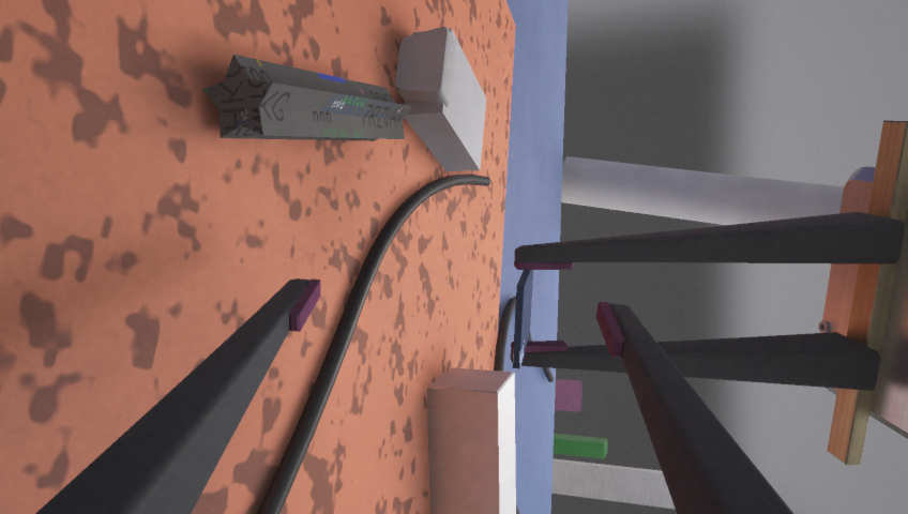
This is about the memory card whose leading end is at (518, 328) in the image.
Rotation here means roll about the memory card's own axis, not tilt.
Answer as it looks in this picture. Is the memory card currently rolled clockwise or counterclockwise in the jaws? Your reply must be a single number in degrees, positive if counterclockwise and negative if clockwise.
-0.5
